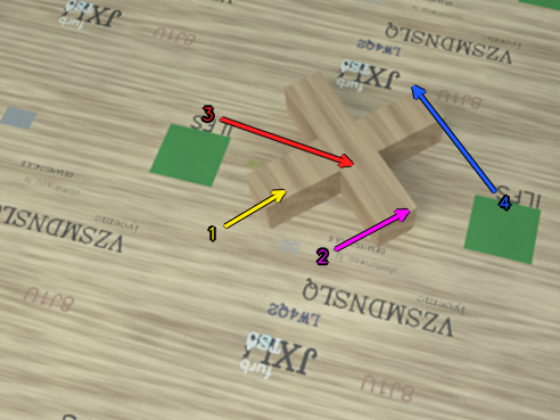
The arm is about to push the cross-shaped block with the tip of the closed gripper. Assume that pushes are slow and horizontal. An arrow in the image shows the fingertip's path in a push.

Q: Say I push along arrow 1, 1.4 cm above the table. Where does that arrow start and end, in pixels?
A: From (225, 226) to (283, 191)

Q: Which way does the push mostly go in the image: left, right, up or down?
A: right

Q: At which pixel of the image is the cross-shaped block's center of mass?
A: (347, 157)

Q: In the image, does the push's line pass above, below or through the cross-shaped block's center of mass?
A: Through it

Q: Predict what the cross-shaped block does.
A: It slides along with almost no turn.
